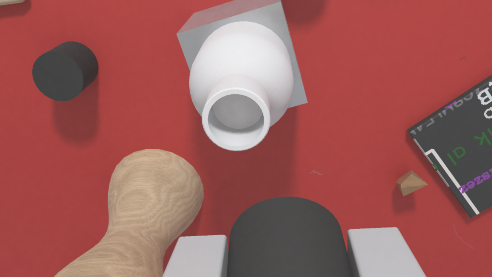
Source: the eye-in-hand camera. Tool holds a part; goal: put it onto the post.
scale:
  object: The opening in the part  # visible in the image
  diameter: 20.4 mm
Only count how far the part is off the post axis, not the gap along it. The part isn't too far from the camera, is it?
Yes, it is.
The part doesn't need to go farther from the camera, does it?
No, it doesn't.
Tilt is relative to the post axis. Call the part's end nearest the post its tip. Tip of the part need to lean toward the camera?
No
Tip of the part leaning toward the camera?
Yes
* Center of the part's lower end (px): (285,241)
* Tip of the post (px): (235,120)
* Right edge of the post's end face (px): (270,121)
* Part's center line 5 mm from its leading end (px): (287,258)
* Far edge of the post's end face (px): (235,151)
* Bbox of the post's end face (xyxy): [201, 88, 270, 151]
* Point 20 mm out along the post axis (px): (231,151)
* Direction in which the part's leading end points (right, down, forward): [0.02, -0.49, 0.87]
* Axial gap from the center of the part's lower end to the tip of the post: 42.5 mm
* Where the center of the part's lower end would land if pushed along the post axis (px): (279,150)
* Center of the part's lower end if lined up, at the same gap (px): (223,201)
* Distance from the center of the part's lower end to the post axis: 15.7 mm
